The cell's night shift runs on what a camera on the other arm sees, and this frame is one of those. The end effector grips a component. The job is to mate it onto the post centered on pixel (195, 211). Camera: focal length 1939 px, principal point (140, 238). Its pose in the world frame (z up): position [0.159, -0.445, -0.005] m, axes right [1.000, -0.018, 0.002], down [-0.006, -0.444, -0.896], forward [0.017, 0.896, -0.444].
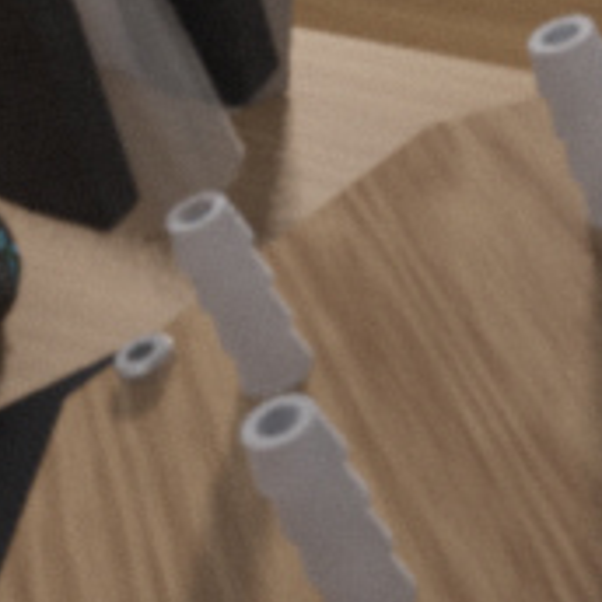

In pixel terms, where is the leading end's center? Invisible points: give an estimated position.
(166, 188)
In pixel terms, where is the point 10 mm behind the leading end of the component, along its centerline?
(112, 86)
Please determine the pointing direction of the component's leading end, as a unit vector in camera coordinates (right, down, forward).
[0.43, 0.79, 0.44]
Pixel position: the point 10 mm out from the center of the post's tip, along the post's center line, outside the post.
(152, 127)
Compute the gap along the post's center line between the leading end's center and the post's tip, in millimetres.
16.7
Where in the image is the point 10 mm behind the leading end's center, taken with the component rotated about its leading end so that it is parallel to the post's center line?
(114, 86)
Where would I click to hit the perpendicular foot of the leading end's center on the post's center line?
(123, 69)
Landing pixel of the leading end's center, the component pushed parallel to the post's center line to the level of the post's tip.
(247, 344)
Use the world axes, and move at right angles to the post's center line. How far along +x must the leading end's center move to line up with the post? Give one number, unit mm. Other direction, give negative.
-3.3
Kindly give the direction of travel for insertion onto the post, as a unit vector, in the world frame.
[0.42, 0.05, -0.91]
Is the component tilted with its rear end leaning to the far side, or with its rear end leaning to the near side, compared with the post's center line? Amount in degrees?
1.3° to the far side
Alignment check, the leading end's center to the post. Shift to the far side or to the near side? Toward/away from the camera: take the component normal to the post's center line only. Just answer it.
Far side
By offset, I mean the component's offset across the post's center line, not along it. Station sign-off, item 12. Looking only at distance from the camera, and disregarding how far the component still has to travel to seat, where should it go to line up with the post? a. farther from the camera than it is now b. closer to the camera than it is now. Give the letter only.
a
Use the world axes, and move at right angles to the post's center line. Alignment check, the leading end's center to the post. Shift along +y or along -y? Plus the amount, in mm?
26.2 mm +y
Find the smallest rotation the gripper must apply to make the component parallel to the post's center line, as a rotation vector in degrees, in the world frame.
[1, 1, 1]
